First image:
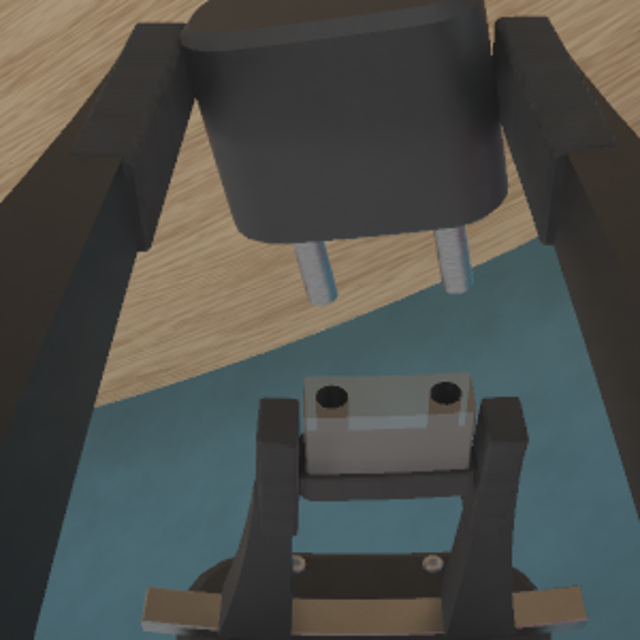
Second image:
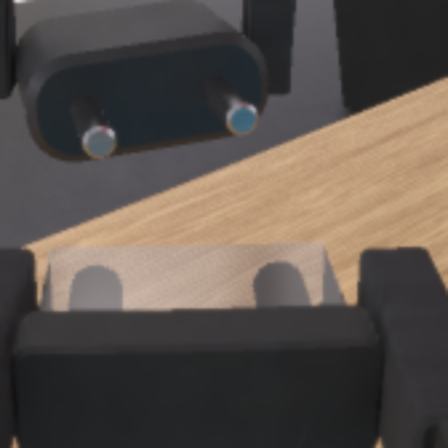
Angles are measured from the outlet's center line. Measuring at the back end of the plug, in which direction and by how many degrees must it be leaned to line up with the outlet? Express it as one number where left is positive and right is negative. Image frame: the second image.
-10°
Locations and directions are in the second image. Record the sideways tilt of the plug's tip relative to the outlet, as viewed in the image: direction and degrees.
Right, 10°
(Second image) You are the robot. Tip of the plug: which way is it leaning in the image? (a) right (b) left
a
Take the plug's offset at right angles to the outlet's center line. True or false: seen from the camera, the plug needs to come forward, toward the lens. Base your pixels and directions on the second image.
False
